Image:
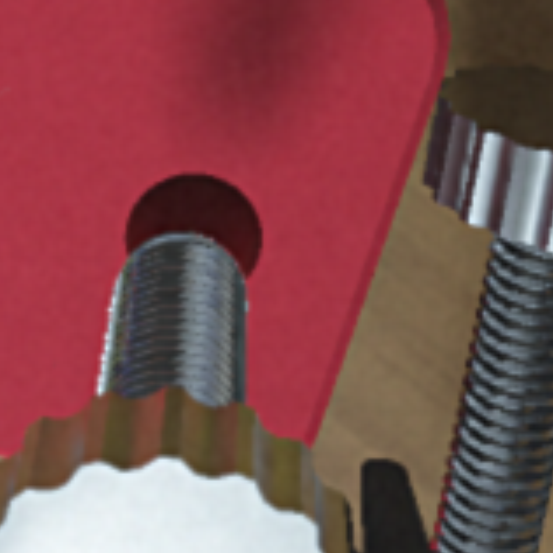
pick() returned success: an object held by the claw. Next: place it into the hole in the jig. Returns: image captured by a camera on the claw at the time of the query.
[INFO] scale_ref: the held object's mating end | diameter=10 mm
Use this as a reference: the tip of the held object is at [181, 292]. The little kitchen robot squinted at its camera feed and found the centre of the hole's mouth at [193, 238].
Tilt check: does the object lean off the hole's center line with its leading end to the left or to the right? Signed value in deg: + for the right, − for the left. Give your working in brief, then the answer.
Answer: Leading end at [181, 292]
30 mm back along its center line: [163, 501]
If it were straight, that would be at [163, 501]
The difference has a component of 0.0 px to the left
At about 16.39 px/mm, that's 0.0 / 16.39 = 0.0 mm
Its rear end leans asin(0.0 / 30) = 0° that way
Answer: 0
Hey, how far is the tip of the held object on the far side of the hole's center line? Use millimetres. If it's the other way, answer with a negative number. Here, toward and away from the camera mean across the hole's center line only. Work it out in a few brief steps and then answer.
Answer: Leading end at [181, 292], hole at [193, 238]
Gap along the axis ≈ 12.3 mm
Pushed straight in, it lands at [186, 226]
Its miss has a component of 11.0 px nearer to the camera
Scale that way ≈ 11.96 px/mm
Offset = 11.0 / 11.96 = 0.9 mm
Answer: -0.9
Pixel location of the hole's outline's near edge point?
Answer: [198, 173]
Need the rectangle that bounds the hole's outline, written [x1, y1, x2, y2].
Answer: [125, 173, 262, 302]
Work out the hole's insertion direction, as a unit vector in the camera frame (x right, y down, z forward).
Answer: [0.00, -0.17, 0.98]
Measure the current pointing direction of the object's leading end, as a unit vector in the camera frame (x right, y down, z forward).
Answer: [0.00, -0.17, 0.98]
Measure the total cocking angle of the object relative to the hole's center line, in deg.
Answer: 0
